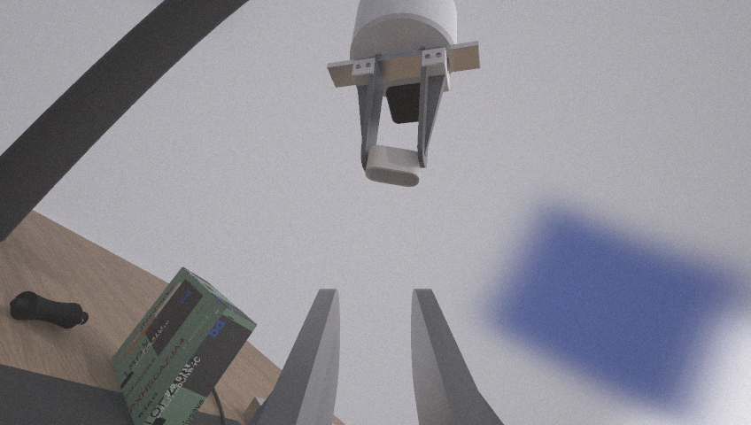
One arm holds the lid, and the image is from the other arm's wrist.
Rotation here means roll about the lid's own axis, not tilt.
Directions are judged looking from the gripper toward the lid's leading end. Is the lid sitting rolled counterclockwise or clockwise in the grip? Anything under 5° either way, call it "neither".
counterclockwise
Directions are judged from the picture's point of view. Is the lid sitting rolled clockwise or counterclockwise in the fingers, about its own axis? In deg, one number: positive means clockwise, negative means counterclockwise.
20
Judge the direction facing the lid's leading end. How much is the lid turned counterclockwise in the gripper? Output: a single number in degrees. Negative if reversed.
-20
